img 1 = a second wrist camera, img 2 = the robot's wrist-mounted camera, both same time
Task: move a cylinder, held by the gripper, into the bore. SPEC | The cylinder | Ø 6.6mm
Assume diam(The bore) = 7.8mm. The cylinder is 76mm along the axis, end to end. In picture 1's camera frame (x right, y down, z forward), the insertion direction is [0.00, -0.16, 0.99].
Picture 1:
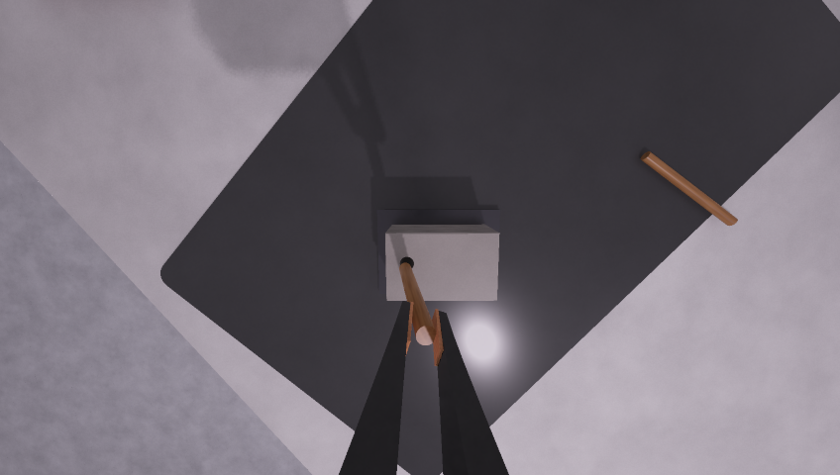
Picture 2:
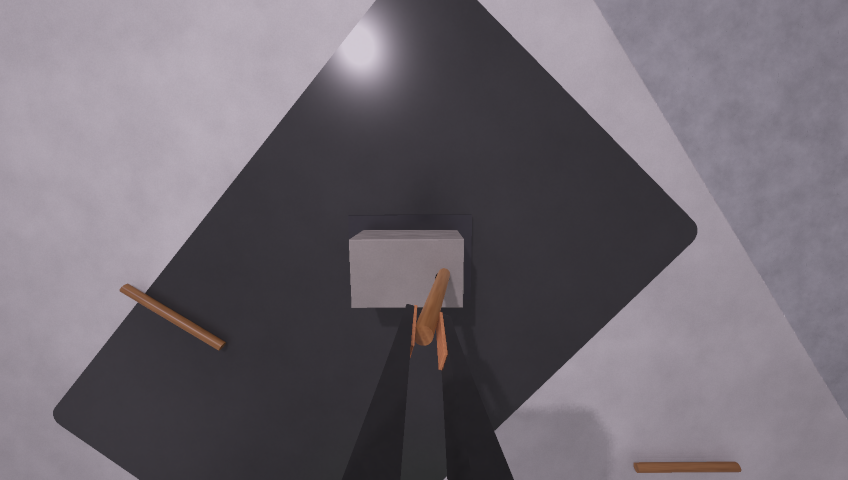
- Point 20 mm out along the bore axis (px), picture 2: (444, 289)

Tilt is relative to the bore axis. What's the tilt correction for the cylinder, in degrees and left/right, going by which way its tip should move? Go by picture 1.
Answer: 8.1° right

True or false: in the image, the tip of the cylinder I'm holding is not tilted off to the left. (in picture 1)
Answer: False
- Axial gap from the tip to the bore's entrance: 0.6 mm
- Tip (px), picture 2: (444, 274)
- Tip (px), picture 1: (405, 268)
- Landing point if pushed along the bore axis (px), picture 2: (444, 273)
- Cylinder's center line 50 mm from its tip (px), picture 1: (416, 303)

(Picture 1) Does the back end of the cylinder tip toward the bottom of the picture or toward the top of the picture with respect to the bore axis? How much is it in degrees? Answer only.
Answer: Down, 1.1°
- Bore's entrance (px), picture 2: (442, 278)
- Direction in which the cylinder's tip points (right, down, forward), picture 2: [0.14, -0.14, 0.98]
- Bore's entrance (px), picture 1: (406, 263)

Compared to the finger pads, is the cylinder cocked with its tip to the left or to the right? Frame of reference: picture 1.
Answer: Left

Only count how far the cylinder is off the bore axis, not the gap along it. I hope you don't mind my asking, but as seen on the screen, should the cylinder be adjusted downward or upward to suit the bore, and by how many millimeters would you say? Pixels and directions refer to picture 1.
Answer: Upward, 2.6 mm

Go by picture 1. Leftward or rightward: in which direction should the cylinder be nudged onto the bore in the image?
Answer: Rightward

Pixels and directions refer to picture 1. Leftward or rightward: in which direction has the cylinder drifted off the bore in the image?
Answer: Leftward
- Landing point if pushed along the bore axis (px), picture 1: (405, 268)
